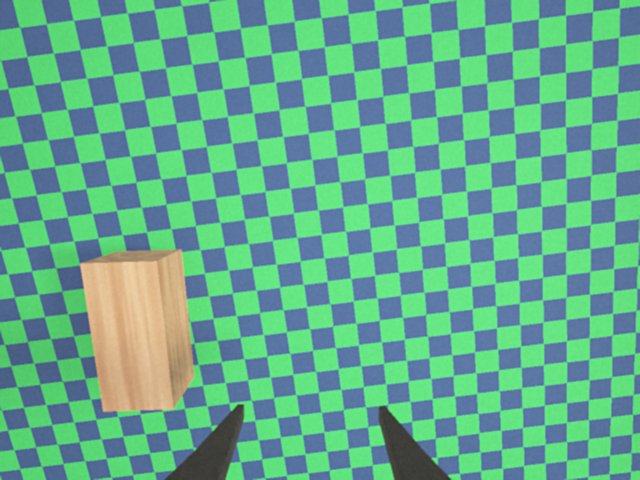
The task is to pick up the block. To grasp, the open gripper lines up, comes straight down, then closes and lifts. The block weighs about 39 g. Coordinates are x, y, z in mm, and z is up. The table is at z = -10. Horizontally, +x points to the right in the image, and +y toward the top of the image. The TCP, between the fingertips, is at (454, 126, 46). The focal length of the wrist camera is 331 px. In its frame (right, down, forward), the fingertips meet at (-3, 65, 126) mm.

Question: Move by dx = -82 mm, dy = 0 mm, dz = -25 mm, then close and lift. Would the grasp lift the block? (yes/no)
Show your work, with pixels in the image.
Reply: Open fingertips: (74, 375) and (187, 376)
Their height above the table: 31 mm
Way in: clear.
Between the pads: nothing. They close 3 mm short of it.
Answer: no

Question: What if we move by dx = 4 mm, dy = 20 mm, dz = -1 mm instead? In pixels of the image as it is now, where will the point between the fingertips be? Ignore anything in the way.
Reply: (321, 362)

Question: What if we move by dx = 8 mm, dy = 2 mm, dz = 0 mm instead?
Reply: (332, 407)

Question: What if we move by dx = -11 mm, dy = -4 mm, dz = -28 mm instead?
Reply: (288, 378)

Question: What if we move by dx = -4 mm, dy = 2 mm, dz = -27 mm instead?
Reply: (304, 368)

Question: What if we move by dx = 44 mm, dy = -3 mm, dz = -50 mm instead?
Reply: (395, 351)
